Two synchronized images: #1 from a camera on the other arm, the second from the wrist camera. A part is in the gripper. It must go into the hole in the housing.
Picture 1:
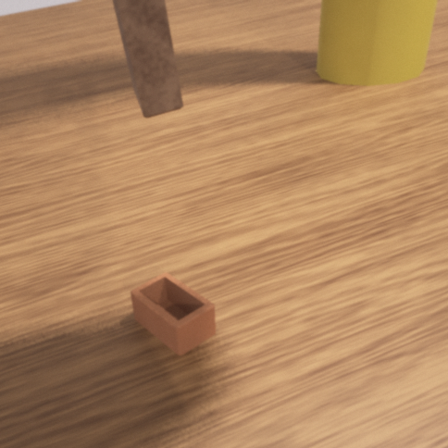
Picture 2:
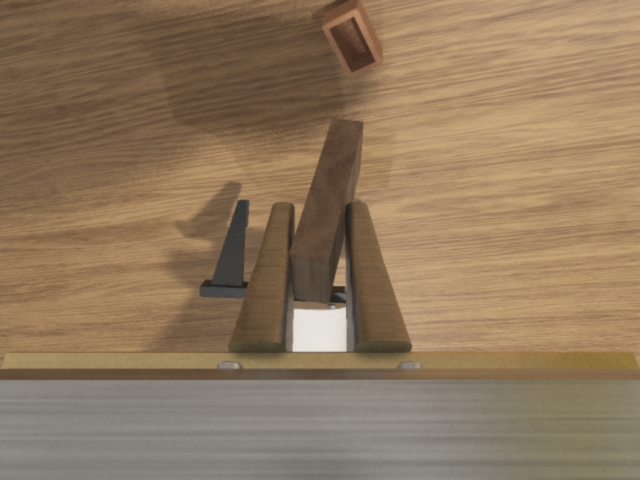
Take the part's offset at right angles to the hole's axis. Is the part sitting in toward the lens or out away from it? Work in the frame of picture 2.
out

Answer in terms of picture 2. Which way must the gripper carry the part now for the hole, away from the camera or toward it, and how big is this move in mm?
Toward the camera, 1.2 mm.

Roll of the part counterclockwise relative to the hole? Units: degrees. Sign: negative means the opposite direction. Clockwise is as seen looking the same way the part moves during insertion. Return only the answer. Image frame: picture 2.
-29

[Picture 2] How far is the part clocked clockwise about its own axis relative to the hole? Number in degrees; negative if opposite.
29

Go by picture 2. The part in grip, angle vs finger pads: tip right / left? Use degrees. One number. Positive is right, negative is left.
12

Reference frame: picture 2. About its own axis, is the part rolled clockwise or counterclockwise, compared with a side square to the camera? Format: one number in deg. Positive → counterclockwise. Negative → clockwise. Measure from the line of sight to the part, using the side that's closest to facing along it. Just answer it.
10

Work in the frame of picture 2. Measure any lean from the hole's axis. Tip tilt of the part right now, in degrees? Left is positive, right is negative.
-6°

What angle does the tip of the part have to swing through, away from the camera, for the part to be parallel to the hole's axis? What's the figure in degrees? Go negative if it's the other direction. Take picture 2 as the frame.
4

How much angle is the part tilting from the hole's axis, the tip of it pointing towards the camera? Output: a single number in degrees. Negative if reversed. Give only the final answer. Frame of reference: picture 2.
4
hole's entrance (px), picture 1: [171, 297]
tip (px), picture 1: [157, 100]
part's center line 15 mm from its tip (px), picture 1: [144, 37]
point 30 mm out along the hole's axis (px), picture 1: [162, 215]
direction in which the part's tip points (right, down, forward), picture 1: [0.21, 0.73, 0.64]
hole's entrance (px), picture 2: [352, 45]
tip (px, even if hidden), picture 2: [347, 142]
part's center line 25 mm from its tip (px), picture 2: [331, 199]
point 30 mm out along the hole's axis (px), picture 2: [348, 84]
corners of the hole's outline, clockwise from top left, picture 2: [328, 29], [354, 16], [375, 61], [351, 72]
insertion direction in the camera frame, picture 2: [0.10, -0.73, 0.68]
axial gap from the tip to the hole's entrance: 63.1 mm
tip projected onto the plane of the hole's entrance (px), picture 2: [357, 49]
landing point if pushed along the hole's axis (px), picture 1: [177, 299]

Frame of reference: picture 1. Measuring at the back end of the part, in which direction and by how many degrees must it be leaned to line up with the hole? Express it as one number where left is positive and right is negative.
-6°

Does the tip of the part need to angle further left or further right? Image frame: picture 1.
Further left

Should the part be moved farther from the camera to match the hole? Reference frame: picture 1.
Yes

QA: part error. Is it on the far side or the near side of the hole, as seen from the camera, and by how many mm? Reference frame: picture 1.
Near side, 1.1 mm
